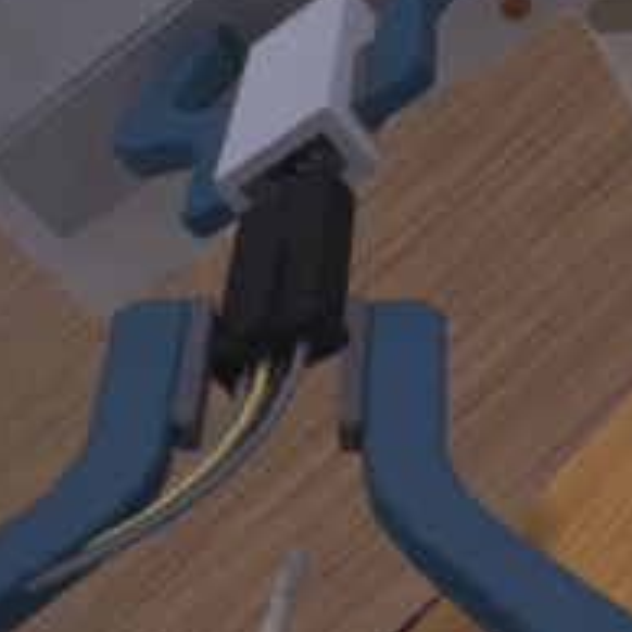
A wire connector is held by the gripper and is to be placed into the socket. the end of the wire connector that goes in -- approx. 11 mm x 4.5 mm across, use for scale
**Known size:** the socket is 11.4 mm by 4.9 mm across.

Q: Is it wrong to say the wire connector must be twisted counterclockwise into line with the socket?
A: No
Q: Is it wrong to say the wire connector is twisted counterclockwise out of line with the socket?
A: Yes
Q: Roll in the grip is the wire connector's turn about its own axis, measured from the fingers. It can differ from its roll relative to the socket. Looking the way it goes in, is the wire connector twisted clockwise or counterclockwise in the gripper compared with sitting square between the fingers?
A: It's twisted counterclockwise in the gripper.
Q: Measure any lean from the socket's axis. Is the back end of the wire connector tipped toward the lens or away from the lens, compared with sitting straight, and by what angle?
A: Away from the lens, 6°
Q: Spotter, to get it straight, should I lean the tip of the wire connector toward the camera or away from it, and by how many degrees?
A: Away from the camera, 6°
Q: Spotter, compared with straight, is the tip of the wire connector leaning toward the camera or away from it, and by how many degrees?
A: Toward the camera, 6°
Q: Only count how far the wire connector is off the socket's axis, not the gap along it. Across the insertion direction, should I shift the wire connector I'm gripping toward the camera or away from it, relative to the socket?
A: I should shift it away from the camera.
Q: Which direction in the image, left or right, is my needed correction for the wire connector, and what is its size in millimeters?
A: Left, 1 mm
